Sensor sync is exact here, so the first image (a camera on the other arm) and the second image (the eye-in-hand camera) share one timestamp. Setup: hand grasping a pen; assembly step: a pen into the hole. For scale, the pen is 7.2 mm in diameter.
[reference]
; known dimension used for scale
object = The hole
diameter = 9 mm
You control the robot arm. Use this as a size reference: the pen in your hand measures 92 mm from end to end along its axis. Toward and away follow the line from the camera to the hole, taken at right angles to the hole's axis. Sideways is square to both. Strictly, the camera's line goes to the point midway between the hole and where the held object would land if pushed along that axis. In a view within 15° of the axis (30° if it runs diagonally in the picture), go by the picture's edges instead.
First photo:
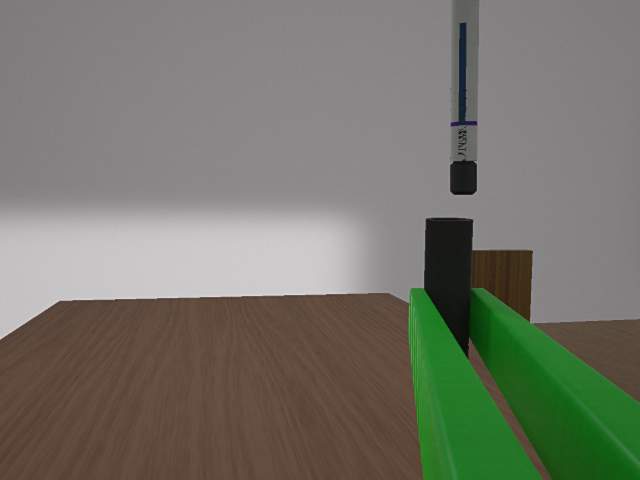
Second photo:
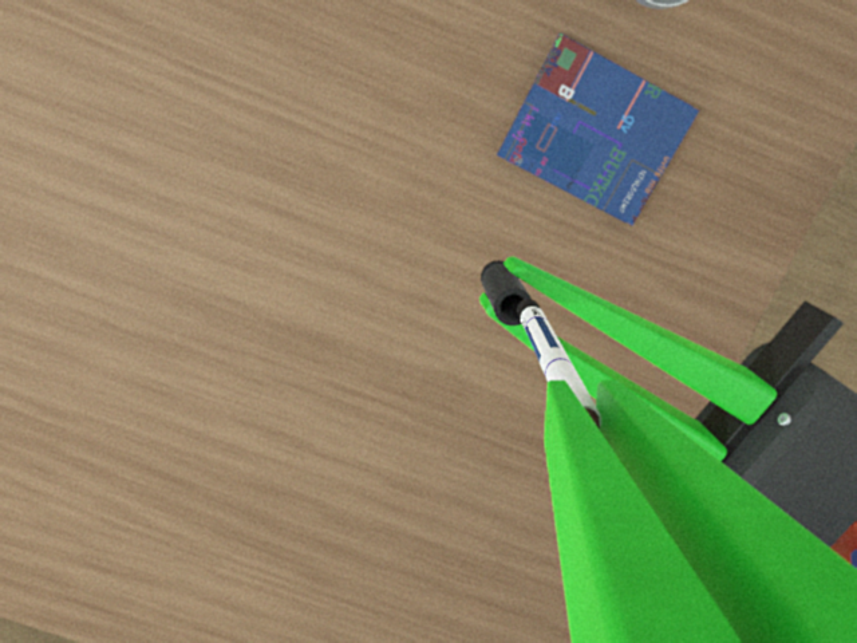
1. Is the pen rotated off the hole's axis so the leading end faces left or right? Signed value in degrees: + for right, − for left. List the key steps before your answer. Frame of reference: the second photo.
Leading end at [527, 308]
50 mm back along its center line: [557, 367]
If it were straight, that would be at [561, 365]
The difference has a component of 4.4 px left
At about 3.96 px/mm, that's 4.4 / 3.96 = 1.1 mm
Its tail end leans asin(1.1 / 50) = 1° that way, so its leading end points right
Answer: 1
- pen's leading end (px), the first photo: [463, 194]
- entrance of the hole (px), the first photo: [449, 219]
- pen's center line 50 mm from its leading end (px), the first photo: [465, 7]
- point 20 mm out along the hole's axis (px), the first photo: [451, 147]
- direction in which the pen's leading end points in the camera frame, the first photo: [0.02, 0.99, 0.11]
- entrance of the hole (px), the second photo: [513, 307]
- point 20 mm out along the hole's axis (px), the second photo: [523, 326]
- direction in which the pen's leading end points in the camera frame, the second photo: [-0.02, -0.32, 0.95]
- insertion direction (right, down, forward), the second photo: [-0.04, -0.31, 0.95]
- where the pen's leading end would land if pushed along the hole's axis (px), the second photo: [524, 302]
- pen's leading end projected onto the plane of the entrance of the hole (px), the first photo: [462, 219]
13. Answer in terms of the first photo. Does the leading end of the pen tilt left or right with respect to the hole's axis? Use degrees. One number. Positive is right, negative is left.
1
